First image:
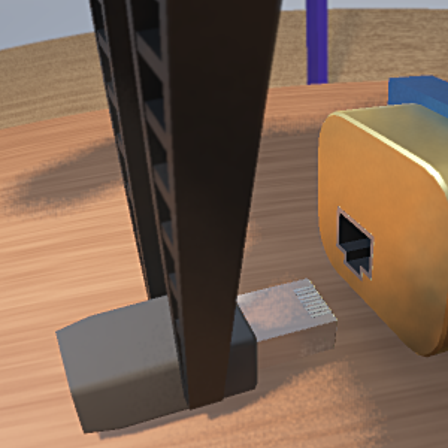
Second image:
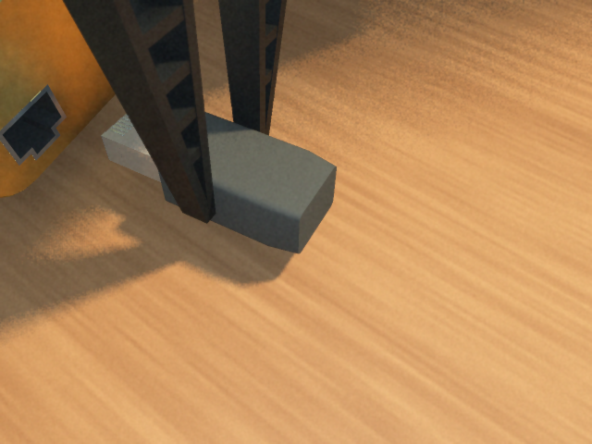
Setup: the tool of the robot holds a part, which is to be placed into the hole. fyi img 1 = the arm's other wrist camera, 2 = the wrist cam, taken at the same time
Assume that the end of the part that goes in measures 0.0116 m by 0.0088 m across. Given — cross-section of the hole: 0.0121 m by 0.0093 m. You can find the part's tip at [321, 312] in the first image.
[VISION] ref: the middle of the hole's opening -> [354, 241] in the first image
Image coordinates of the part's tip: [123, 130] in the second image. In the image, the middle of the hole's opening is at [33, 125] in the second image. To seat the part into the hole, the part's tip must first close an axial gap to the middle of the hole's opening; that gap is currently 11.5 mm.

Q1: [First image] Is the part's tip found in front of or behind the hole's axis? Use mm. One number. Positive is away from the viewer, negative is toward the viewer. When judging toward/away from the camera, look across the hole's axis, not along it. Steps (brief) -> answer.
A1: The first image: tip at [321, 312], hole at [354, 241]
The second image: tip at [123, 130], hole at [33, 125]
Let g be the gap along the axis, d the offset away from the first image's camera, and s the offset downward in the first image
s ≈ 11.0 mm
In the first image it looks 8.1 mm out along the axis: 0.9 g + 0.43 d - 0.02 s = 8.1
In the second image it looks -6.2 mm across the axis (down is positive): 0.99 d - 0.14 s = -6.2
Solving: g = 11.5 mm, d = -4.7 mm
So: -4.7
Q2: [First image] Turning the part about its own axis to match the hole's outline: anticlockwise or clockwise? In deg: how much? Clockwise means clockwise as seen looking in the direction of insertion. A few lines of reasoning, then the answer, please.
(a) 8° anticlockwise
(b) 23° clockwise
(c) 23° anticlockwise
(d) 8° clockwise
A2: Across its tip, its midline runs from [308, 292] to [336, 334]
Matched to the hole, that would run from [307, 295] to [337, 330]
So it's rolled about 8° clockwise
So: a
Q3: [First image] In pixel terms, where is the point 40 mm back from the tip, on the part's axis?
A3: [95, 374]
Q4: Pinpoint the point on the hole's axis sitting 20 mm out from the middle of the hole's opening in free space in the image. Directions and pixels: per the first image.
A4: [253, 264]
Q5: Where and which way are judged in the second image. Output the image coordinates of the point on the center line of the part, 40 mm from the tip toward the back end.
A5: [295, 201]
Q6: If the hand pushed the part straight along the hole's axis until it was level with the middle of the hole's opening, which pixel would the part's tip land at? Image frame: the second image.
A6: [79, 112]
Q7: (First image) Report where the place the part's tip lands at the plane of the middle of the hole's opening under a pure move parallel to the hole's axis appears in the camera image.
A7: [379, 297]
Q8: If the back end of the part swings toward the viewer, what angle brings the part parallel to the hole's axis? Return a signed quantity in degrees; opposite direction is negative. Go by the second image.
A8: 0
